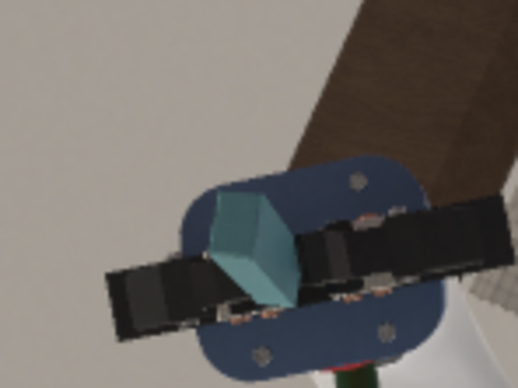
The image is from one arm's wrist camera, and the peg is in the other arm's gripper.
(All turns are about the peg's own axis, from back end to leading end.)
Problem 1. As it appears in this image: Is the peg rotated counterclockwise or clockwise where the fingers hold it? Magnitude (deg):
Clockwise, 19°
